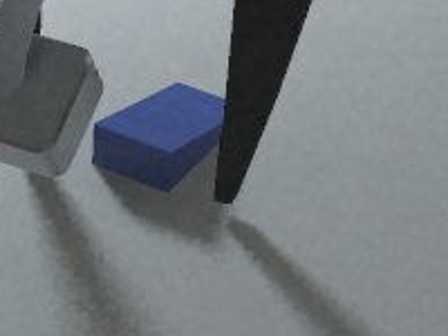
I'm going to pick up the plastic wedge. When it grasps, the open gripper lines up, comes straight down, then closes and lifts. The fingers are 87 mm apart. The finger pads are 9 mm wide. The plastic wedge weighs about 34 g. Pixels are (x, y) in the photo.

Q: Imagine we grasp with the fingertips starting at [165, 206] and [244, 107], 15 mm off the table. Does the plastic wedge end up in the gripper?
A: No.
